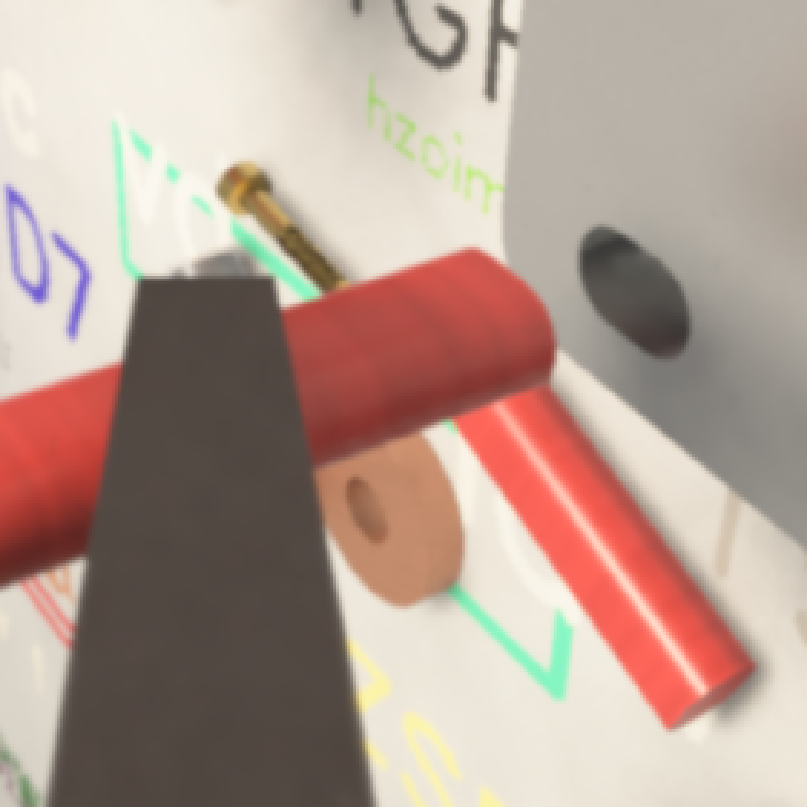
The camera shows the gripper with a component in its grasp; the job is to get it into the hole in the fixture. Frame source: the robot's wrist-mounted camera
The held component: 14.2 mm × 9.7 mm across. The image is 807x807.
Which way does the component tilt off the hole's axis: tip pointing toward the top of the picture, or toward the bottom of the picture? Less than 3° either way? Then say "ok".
ok
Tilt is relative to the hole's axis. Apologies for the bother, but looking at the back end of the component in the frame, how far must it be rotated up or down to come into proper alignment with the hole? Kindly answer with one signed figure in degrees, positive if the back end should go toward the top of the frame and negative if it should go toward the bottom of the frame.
-2°
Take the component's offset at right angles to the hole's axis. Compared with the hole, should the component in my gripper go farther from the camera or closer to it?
It should go farther from the camera.
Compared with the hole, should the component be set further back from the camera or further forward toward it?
Further back
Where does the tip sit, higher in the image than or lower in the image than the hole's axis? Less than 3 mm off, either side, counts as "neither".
neither
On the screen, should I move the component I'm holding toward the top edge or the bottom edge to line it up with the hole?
bottom
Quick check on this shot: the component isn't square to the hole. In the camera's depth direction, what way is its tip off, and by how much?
Away from the camera, 2°
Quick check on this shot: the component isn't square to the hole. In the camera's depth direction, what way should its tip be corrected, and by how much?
Toward the camera, 2°
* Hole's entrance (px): (632, 292)
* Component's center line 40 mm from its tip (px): (68, 469)
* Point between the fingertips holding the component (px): (206, 383)
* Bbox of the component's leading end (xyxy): [448, 247, 557, 387]
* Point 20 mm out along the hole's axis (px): (453, 366)
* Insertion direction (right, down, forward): [0.86, -0.31, 0.41]
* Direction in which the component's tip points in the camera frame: [0.86, -0.27, 0.44]
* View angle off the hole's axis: 54°
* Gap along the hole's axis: 17.6 mm
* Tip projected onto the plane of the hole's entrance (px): (662, 252)
